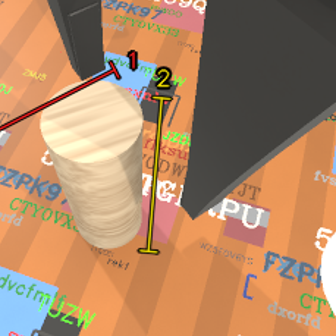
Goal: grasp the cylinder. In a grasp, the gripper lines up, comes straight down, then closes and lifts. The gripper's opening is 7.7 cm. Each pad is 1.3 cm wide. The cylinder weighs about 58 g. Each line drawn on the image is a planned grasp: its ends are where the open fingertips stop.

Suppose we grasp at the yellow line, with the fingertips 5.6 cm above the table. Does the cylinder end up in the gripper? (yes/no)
no
